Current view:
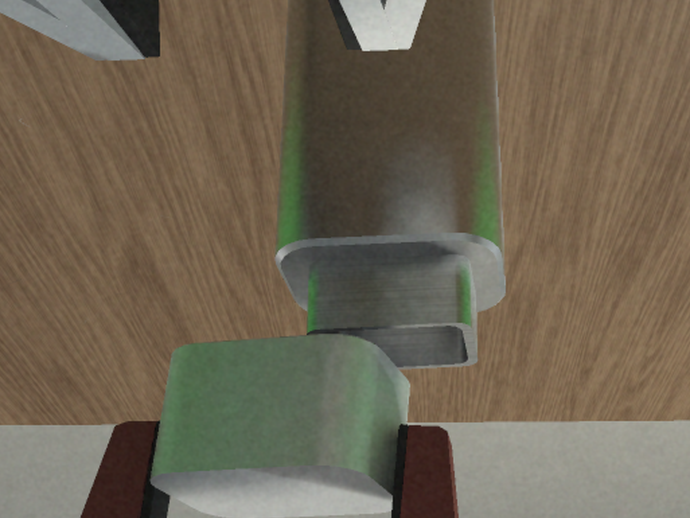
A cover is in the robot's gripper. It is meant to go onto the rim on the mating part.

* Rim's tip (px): [395, 348]
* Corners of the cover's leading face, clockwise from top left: [155, 344], [366, 329], [420, 392], [233, 404]
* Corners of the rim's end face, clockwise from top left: [303, 330], [470, 321], [479, 365], [325, 373]
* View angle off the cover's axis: 67.2°
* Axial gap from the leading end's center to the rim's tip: 1 mm
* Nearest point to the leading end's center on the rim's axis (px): [395, 357]
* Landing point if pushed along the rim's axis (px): [295, 360]

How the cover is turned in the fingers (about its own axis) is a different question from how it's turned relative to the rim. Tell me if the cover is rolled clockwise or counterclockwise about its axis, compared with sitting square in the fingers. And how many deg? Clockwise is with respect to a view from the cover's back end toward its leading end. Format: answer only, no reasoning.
Counterclockwise, 11.3°

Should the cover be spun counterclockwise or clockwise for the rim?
Clockwise

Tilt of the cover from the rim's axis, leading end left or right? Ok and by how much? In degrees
Right, 4.3°

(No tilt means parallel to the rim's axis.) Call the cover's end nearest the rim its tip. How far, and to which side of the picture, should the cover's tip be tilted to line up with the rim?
4.3° to the left

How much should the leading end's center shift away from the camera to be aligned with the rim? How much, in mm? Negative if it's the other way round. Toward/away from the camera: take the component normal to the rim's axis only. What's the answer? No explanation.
-4

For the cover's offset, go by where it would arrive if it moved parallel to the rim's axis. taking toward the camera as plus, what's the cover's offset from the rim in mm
-4 mm

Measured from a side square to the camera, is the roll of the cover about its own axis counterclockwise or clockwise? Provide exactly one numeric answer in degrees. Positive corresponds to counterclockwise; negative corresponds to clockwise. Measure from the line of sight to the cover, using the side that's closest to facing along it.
27.3
